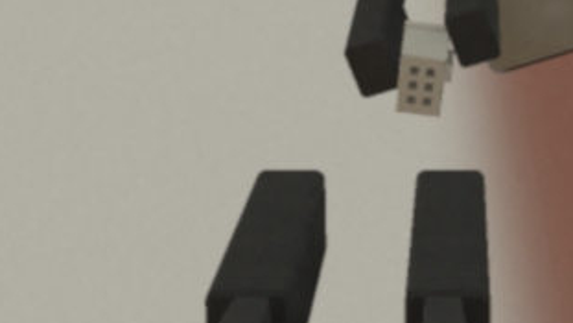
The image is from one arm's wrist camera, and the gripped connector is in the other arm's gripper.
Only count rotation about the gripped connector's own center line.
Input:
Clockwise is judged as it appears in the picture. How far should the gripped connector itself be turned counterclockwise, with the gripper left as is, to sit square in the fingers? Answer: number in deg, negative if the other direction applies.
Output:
+26
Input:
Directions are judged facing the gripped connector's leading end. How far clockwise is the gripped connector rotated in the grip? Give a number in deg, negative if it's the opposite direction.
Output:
+26
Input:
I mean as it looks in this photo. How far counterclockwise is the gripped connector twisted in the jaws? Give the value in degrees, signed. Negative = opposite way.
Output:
-26
